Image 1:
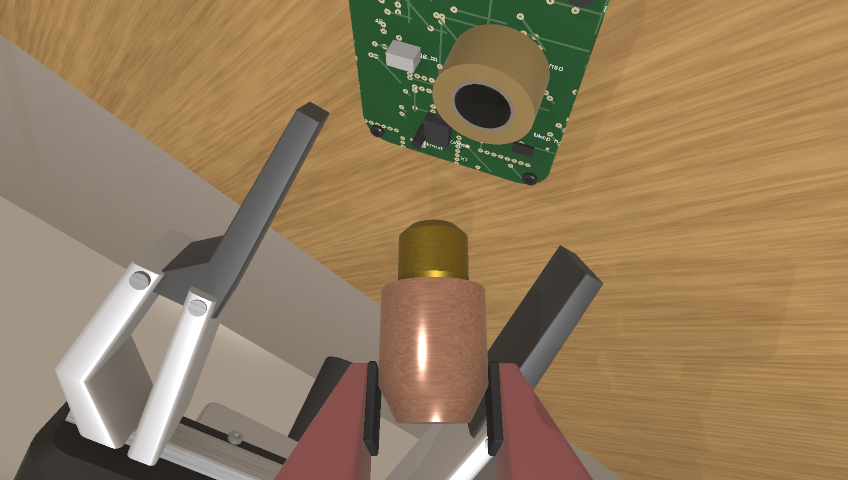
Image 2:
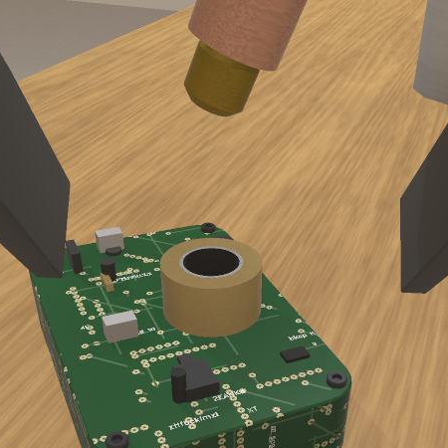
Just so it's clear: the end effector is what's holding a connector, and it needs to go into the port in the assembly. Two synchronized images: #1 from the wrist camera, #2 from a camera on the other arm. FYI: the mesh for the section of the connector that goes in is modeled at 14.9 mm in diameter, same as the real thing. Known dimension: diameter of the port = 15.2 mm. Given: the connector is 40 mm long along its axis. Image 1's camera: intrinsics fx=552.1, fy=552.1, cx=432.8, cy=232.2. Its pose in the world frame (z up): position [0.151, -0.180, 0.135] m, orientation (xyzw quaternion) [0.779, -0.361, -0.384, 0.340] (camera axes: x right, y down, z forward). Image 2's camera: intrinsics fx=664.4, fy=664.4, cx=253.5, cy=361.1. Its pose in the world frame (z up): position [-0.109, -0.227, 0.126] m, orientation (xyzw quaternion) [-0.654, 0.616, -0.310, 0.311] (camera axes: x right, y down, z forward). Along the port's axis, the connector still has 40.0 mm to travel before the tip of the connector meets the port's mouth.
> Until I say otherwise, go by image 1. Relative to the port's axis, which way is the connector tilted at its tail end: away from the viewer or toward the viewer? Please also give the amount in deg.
6° away

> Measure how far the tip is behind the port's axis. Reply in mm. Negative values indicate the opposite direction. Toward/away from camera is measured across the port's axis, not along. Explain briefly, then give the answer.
Image 1: tip at (433, 228), port at (482, 107)
Image 2: tip at (210, 105), port at (211, 261)
Let g be the gap along the axis, d the offset away from image 1's camera, and s the offset to the right in image 1
s ≈ 1.0 mm
In image 1 it looks 27.7 mm out along the axis: 0.74 g + 0.67 d = 27.7
In image 2 it looks 36.4 mm out along the axis: 0.87 g - 0.48 d + 0.08 s = 36.4
Solving: g = 40.1 mm, d = -3.0 mm
Answer: -3.0

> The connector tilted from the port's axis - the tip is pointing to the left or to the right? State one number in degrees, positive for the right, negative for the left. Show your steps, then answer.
Tip at (433, 228)
30 mm back along its center line: (433, 369)
If it were straight, that would be at (378, 354)
The difference has a component of 57.7 px to the right
At about 5.12 px/mm, that's 57.7 / 5.12 = 11.3 mm
Its tail end leans asin(11.3 / 30) = 22° that way, so its tip points to the left
Answer: -22

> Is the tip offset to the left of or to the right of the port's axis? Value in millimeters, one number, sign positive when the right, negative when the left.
+1.0
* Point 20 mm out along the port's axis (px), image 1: (456, 165)
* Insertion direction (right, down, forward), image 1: [0.35, -0.81, 0.47]
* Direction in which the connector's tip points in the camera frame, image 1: [0.00, -0.94, 0.35]
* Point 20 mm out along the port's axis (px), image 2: (210, 191)
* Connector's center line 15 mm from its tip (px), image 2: (235, 41)
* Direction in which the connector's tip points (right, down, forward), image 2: [-0.41, 0.72, 0.57]
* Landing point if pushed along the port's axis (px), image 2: (212, 255)
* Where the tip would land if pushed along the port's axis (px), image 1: (489, 100)
